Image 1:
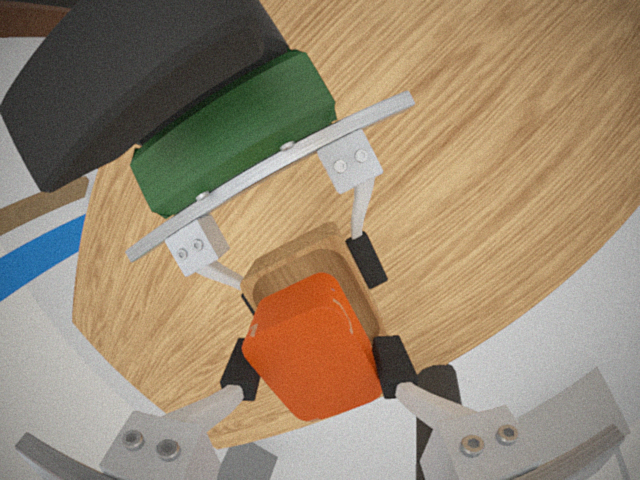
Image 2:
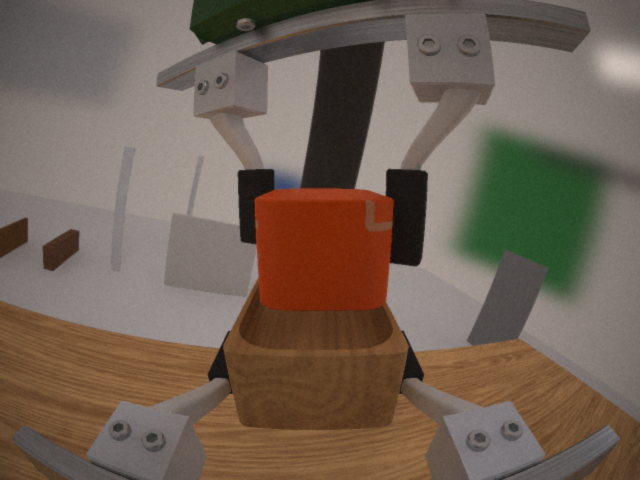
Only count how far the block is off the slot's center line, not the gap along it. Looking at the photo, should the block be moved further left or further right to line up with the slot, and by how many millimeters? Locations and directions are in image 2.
Further left, 1.6 mm
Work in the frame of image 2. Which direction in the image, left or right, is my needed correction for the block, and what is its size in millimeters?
Left, 1.6 mm
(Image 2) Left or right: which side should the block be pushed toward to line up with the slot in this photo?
left
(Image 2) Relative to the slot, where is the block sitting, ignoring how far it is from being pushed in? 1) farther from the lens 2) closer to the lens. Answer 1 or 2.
1
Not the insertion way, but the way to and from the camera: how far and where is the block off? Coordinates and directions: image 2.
1.7 mm too far from the camera
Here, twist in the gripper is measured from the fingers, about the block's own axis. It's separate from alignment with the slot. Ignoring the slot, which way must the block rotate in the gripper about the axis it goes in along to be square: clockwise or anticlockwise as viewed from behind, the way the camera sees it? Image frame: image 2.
clockwise
